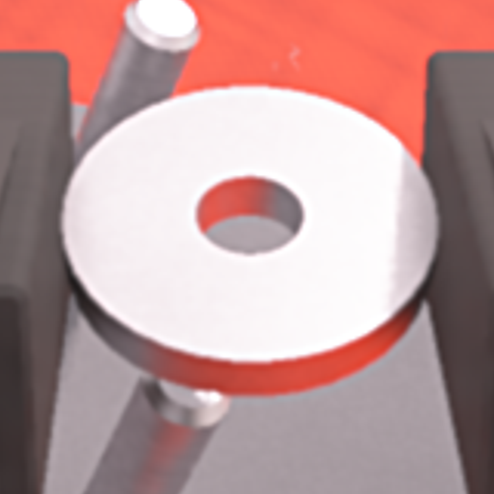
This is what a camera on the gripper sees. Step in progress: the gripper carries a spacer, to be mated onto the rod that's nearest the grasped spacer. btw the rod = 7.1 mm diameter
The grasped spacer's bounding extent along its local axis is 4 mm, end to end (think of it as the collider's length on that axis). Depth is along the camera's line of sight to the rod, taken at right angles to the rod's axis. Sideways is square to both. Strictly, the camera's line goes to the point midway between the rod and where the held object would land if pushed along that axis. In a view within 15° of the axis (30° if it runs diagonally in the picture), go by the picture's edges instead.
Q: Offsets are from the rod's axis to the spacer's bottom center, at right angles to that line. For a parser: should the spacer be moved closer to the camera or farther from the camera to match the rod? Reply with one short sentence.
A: It should be moved closer to the camera.
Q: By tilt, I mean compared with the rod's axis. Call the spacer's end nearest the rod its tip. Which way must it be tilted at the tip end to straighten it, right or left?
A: left
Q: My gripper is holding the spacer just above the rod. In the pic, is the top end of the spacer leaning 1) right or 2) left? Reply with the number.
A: 2
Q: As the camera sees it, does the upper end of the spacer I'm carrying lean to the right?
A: No
